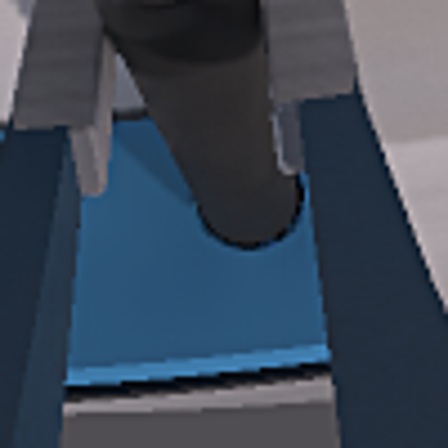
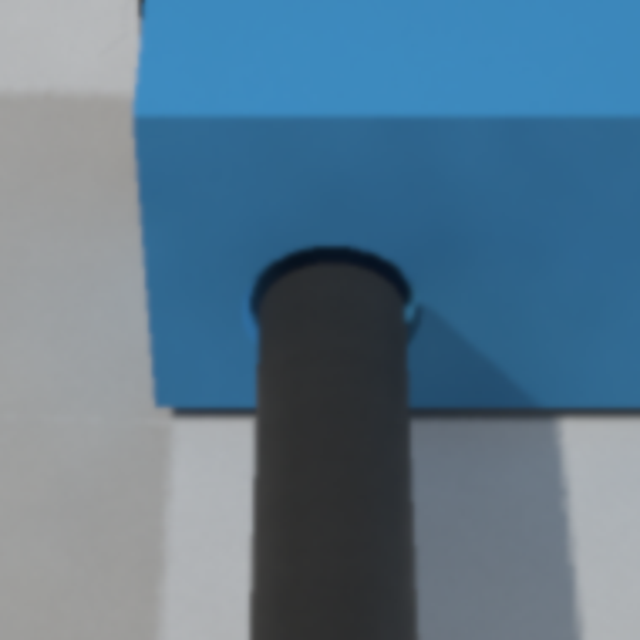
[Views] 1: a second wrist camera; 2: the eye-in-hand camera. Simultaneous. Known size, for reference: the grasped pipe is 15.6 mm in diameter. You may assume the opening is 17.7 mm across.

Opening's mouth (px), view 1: (249, 194)
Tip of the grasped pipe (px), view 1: (248, 197)
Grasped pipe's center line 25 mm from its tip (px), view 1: (238, 168)
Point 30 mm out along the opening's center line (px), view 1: (237, 159)
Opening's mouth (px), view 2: (332, 311)
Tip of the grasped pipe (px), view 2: (332, 318)
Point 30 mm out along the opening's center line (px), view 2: (331, 528)
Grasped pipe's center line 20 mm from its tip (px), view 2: (332, 459)
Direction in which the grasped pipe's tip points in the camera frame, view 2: [0.00, -0.67, 0.74]
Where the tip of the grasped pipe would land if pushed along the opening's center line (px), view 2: (332, 305)
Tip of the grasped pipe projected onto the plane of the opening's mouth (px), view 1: (249, 199)
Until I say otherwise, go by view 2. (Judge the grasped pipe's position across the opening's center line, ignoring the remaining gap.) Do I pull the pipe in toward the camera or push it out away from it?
Push it out away from the camera, 1.0 mm.
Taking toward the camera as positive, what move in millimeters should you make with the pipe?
-1.0 mm
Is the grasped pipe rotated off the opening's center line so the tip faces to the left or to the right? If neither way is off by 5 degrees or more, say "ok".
ok
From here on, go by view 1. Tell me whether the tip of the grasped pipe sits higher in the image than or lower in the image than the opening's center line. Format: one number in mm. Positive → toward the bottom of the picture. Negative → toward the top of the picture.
1.0
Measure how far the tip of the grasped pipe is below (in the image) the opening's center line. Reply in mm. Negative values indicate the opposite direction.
1.0
